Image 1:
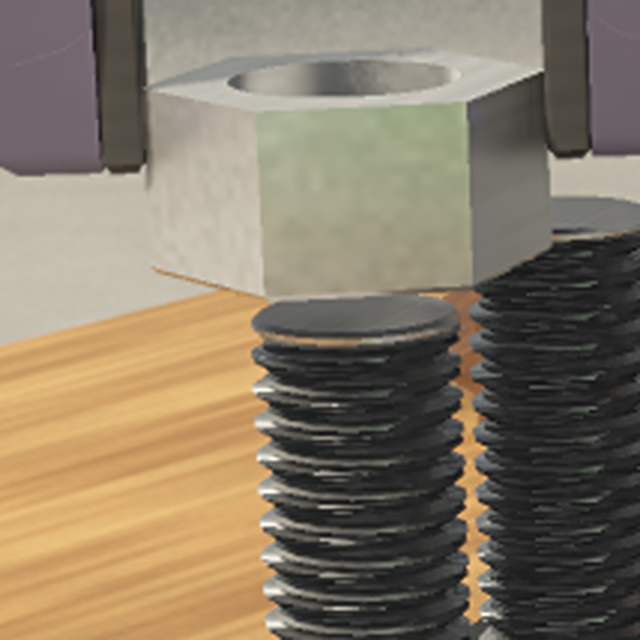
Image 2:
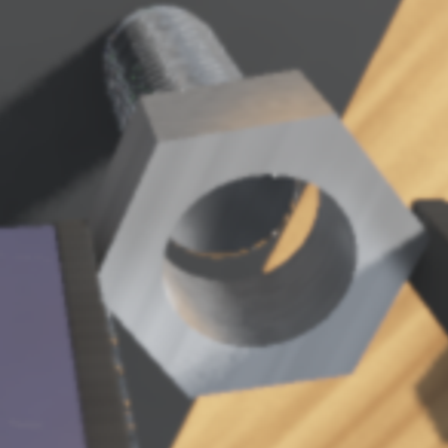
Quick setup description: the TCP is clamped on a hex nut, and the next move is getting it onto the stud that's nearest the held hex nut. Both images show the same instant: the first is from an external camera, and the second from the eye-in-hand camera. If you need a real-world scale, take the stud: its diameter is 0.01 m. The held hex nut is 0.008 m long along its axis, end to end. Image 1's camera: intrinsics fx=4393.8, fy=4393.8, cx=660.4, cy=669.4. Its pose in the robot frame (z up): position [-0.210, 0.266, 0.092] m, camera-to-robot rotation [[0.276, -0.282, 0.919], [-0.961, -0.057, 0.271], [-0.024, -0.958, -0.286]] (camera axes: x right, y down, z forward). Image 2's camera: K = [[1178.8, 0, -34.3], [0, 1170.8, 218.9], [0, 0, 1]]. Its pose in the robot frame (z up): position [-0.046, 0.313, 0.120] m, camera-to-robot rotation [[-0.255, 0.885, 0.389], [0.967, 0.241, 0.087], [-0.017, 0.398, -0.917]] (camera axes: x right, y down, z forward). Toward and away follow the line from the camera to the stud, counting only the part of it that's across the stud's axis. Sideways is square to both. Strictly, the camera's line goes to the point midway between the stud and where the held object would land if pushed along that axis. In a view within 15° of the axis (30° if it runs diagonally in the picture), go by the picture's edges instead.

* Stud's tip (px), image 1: (355, 311)
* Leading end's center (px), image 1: (352, 262)
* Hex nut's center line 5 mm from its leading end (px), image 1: (347, 155)
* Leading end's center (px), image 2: (230, 204)
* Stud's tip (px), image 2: (223, 190)
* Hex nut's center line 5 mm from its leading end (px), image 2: (246, 237)
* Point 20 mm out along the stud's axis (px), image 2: (300, 347)
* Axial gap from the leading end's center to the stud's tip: 2.3 mm
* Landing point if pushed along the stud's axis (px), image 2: (223, 190)
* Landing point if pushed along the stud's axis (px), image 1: (354, 311)
